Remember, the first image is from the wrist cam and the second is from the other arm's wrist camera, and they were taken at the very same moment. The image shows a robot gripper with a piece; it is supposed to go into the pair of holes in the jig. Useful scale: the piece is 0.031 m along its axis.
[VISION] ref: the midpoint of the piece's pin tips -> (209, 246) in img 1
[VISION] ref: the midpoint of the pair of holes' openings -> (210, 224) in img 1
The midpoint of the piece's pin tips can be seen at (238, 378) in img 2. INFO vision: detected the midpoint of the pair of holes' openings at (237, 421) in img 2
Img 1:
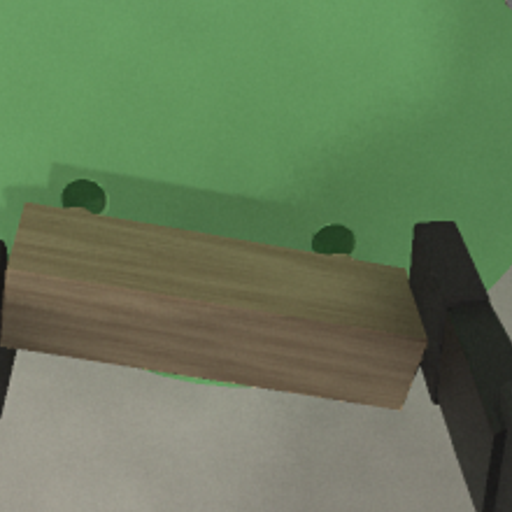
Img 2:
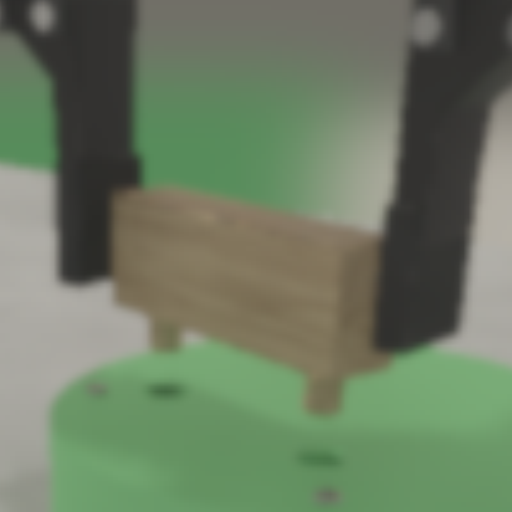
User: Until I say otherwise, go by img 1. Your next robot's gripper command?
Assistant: It's lined up and straight, so guide it straight in.
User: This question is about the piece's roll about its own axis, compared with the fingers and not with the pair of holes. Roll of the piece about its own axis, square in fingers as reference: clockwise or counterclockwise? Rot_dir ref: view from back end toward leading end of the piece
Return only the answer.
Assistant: clockwise
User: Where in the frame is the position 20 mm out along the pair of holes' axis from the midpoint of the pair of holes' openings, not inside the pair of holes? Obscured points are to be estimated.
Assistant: (212, 280)
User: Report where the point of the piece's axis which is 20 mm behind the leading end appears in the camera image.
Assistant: (211, 306)
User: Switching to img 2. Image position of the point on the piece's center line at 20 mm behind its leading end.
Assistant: (242, 272)
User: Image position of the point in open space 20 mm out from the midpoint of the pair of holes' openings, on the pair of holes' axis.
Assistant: (241, 318)
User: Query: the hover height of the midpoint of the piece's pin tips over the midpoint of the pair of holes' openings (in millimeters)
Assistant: 8.4
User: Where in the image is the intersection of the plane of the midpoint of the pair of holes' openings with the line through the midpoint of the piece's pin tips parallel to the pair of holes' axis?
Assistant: (236, 420)
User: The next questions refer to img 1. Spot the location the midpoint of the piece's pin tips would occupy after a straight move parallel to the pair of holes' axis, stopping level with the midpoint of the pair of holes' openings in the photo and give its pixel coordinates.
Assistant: (208, 223)
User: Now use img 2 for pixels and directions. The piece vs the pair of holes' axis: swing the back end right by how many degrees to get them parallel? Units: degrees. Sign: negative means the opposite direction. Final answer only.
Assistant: 0
